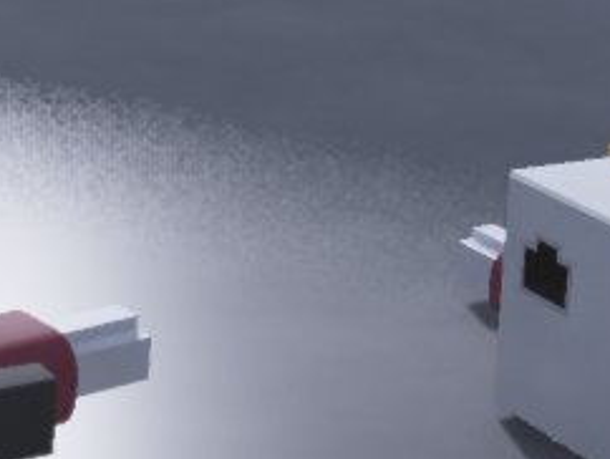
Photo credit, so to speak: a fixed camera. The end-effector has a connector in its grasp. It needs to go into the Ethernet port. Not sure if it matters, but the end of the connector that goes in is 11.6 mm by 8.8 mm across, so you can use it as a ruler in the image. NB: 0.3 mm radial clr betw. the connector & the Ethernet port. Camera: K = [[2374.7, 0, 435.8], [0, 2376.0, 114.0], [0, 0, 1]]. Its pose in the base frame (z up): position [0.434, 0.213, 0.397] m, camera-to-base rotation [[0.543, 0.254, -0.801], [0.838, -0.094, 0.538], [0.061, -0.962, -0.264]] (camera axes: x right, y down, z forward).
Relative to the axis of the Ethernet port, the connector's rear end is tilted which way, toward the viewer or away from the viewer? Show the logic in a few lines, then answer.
Leading end at (126, 344)
10 mm back along its center line: (70, 358)
If it were straight, that would be at (63, 354)
The difference has a component of 5.1 px toward the viewer
At about 2.77 px/mm, that's 5.1 / 2.77 = 1.8 mm
Its rear end leans asin(1.8 / 10) = 10° that way, so its leading end points away from the viewer
Final answer: toward

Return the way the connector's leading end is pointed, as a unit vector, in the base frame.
[-0.20, 0.98, -0.01]

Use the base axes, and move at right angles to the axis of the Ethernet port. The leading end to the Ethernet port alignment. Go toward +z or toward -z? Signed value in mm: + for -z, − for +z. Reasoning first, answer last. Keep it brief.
Move toward the bottom of the picture ≈ 0.1 mm, along [0.40, 0.00, -0.92]
Move away from the viewer ≈ 0.8 mm, along [-0.92, 0.00, -0.40]
z: 0.1 × -0.92 + 0.8 × -0.4 = -0.4 mm
Final answer: 0.4

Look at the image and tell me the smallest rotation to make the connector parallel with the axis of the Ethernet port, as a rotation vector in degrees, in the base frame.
[0, 0, -11]

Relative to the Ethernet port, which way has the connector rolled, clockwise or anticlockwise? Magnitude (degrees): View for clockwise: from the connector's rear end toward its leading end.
clockwise, 2 degrees

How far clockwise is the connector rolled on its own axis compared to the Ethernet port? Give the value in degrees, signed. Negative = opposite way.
2

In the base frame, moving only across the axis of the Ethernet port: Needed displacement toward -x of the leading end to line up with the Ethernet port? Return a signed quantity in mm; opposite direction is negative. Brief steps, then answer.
Move toward the bottom of the picture ≈ 0.1 mm, along [0.40, 0.00, -0.92]
Move away from the viewer ≈ 0.8 mm, along [-0.92, 0.00, -0.40]
x: 0.1 × 0.4 + 0.8 × -0.92 = -0.7 mm
Final answer: 0.7

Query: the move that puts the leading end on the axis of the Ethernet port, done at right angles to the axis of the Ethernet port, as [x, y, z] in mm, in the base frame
[-0.7, 0.0, -0.4]

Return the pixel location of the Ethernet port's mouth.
(545, 277)

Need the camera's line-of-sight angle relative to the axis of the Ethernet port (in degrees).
55 degrees

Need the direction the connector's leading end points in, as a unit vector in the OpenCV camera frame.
[0.71, -0.14, 0.69]

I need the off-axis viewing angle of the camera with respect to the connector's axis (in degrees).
55 degrees

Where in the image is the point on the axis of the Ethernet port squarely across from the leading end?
(124, 345)

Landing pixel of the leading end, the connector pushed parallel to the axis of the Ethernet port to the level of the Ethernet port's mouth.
(548, 276)
